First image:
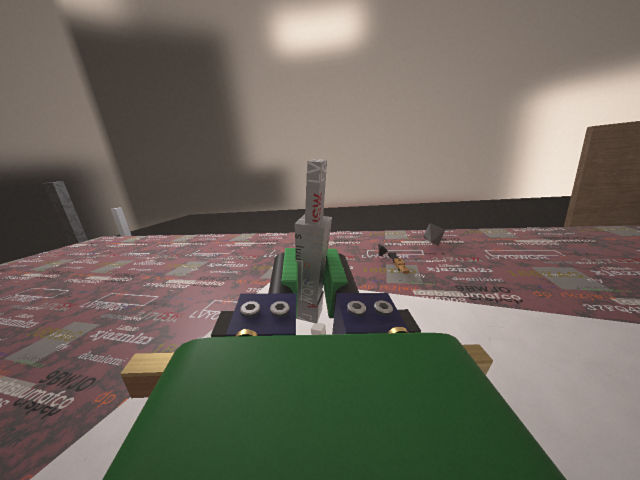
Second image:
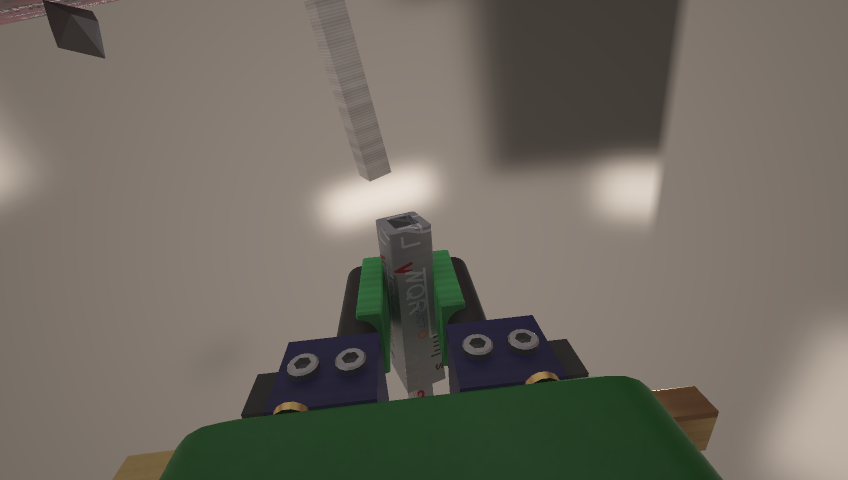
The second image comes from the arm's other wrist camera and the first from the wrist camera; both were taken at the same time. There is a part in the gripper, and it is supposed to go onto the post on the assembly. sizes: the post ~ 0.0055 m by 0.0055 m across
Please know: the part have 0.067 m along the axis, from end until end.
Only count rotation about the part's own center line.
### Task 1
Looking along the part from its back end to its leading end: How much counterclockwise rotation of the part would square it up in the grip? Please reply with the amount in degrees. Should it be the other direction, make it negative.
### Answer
+19
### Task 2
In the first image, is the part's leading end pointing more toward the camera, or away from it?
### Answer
away
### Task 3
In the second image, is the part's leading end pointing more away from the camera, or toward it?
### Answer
toward
